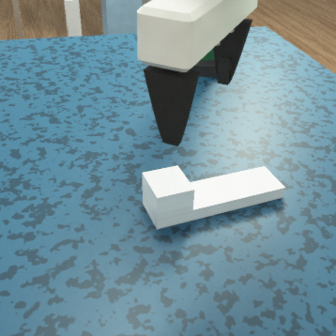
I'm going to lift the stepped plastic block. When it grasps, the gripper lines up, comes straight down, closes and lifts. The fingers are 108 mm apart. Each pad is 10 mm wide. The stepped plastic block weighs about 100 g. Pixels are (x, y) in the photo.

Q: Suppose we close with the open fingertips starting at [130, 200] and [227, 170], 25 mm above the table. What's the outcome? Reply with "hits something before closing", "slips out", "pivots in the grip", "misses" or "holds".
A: holds
